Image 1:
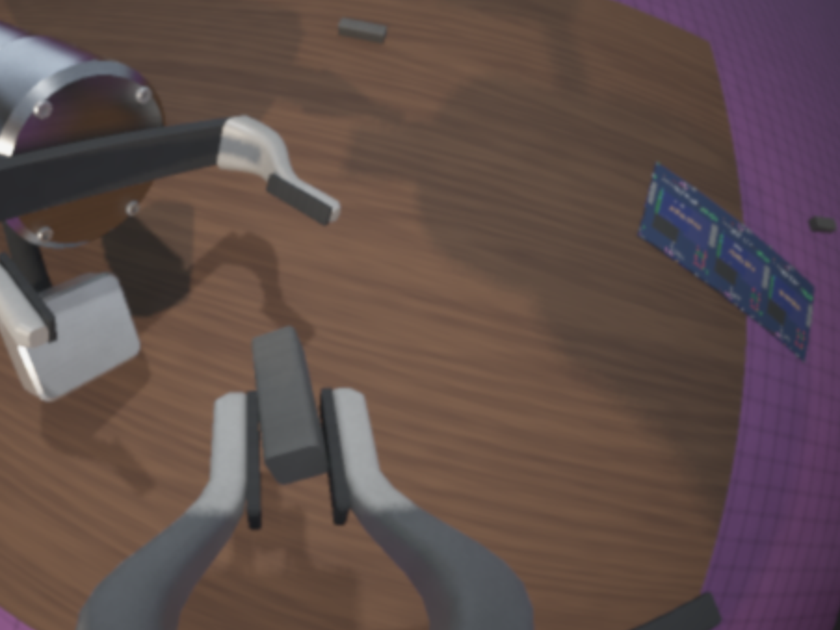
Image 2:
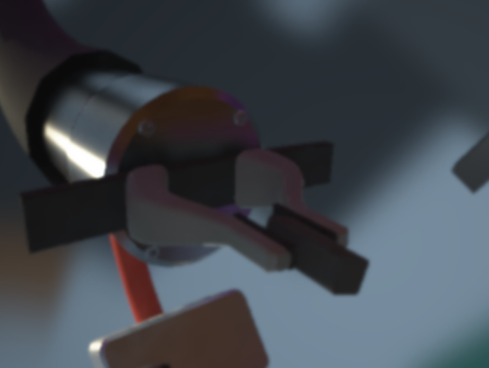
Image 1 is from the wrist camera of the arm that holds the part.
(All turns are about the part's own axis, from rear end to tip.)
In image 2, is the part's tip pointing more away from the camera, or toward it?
toward
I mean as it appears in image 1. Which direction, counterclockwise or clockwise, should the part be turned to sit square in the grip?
clockwise
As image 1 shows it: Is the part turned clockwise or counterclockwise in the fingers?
counterclockwise
